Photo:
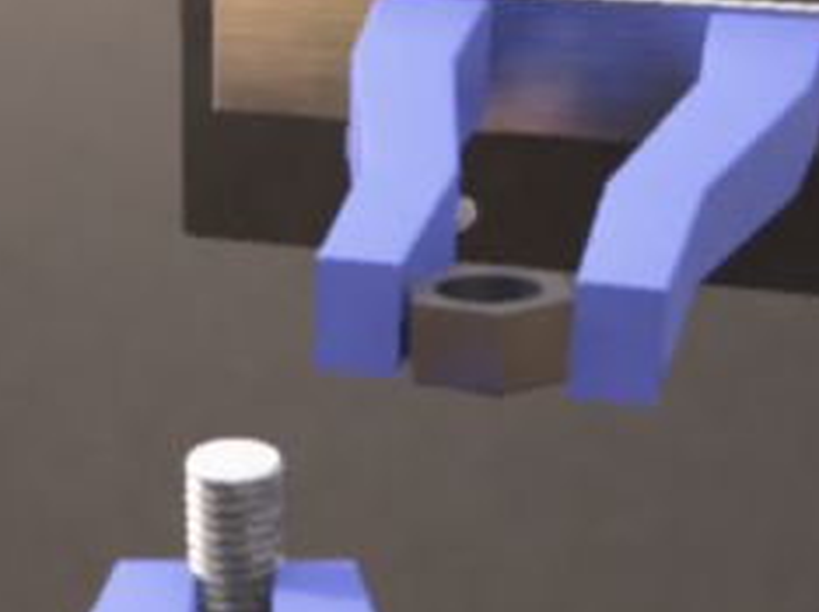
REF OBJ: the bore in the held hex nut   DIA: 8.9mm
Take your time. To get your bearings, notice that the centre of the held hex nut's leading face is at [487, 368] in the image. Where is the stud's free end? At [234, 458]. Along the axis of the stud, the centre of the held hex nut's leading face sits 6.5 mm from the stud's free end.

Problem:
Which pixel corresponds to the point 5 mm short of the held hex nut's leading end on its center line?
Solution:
[488, 310]
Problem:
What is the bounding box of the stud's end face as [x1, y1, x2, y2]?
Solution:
[187, 439, 280, 477]
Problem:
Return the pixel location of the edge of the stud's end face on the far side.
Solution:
[237, 439]
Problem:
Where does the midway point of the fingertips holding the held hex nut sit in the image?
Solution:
[484, 329]
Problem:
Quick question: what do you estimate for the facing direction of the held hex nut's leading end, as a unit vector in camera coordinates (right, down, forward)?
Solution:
[0.03, 0.93, 0.37]
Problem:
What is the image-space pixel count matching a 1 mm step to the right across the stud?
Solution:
12.2
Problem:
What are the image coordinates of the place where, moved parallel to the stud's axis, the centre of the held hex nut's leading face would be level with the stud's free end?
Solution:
[483, 441]
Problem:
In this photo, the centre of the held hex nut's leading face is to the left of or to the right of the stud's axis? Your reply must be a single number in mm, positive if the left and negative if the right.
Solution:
-20.6
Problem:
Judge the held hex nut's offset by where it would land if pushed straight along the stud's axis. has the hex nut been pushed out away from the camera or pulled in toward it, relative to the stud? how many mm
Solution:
pushed out away from the camera, 4.4 mm
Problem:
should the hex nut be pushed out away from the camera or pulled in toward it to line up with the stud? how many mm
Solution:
pulled in toward the camera, 4.4 mm
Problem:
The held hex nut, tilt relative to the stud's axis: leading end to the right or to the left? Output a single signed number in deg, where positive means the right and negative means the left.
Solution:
2
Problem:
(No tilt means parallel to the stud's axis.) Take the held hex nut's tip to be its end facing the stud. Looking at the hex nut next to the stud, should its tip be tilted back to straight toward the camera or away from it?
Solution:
Its tip should be tilted back away from the camera.
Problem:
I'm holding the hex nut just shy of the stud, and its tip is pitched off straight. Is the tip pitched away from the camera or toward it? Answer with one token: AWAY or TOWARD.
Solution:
TOWARD
